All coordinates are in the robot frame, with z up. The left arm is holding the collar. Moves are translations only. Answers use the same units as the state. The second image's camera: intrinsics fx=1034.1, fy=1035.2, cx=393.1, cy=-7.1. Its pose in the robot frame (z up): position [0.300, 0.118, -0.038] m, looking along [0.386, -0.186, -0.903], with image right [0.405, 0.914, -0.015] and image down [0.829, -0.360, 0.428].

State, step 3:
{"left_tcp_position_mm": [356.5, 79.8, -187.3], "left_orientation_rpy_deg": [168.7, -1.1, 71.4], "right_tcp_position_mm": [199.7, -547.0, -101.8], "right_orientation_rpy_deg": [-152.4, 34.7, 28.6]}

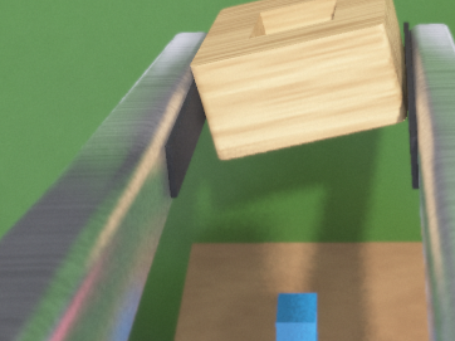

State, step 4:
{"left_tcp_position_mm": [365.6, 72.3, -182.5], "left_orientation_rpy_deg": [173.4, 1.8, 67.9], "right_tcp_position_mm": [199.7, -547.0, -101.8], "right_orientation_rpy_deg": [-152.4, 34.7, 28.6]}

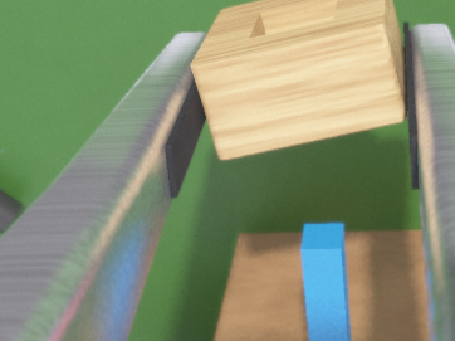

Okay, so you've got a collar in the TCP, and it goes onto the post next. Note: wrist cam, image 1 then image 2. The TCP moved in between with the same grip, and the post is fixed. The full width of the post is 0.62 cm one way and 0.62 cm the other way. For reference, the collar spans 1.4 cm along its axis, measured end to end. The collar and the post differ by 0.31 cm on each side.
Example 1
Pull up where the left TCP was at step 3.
[356.5, 79.8, -187.3]
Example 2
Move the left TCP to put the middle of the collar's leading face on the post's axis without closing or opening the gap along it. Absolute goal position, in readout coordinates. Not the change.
[365.4, 71.9, -177.4]
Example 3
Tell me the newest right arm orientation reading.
[-152.4, 34.7, 28.6]
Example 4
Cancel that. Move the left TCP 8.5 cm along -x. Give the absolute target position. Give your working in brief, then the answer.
Now at [365.6, 72.3, -182.5]
Move by [-85.0, 0.0, 0.0]
x: 365.6 - 85.0 = 280.6
y: 72.3 + 0.0 = 72.3
z: -182.5 + 0.0 = -182.5
Answer: [280.6, 72.3, -182.5]
